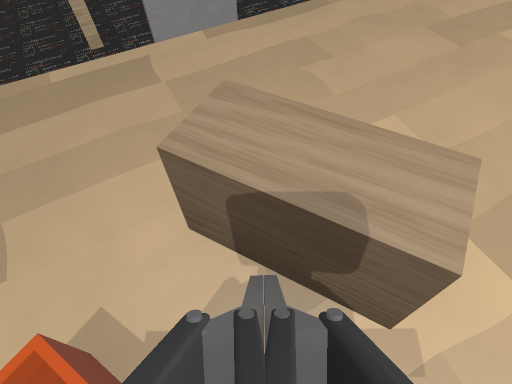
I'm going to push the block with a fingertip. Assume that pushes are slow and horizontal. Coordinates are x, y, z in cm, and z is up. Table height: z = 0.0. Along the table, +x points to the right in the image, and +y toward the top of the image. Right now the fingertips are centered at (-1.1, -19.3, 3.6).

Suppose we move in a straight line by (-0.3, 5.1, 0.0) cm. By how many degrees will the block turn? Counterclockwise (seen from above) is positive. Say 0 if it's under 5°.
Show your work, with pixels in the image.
The push goes from (263, 301) to (256, 198).
In the image, it goes mostly up.
The center of mass is at (304, 200).
The push's line passes left of the center of mass.
Pushing up, left of the center of mass, turns it clockwise.
Answer: -20

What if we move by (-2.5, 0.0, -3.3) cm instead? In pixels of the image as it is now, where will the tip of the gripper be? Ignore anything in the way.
(213, 321)
